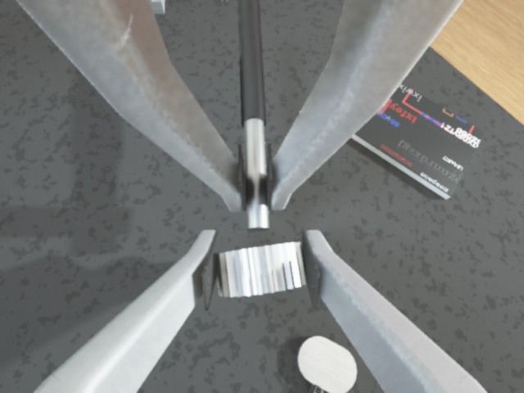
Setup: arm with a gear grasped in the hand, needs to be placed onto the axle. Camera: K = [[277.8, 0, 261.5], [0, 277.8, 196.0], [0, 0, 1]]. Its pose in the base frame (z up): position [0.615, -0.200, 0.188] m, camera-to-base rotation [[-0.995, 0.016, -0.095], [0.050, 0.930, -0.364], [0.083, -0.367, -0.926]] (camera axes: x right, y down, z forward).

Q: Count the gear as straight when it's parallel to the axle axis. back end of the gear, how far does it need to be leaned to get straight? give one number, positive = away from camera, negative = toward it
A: -5.2°
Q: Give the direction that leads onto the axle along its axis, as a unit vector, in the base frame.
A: [0.00, -1.00, 0.07]
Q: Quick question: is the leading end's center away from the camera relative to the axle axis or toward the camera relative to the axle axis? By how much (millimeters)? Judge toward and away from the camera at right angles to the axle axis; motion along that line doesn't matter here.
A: Hard to tell from this view: probably between 8 mm toward and 3 mm away. A closer look or another angle would help.
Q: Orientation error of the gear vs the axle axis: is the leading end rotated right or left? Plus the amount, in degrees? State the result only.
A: 5.5° left
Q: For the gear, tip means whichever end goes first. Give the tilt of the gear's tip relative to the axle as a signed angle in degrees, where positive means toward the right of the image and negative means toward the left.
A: -5.5°
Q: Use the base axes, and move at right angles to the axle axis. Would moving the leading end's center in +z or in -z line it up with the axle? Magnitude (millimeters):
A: Can't tell exactly from this view: probably between 7 mm -z and 4 mm +z. A closer look or another angle would help.
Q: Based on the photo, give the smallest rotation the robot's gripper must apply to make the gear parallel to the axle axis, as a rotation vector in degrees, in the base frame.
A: [5, 0, -6]
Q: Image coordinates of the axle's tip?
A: [258, 229]
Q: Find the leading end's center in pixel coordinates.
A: [258, 248]
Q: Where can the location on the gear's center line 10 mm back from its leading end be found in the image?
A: [261, 268]
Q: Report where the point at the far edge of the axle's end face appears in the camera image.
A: [258, 231]
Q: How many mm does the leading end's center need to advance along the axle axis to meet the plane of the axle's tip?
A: 10 mm
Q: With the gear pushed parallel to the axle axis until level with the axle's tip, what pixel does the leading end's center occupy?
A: [258, 228]
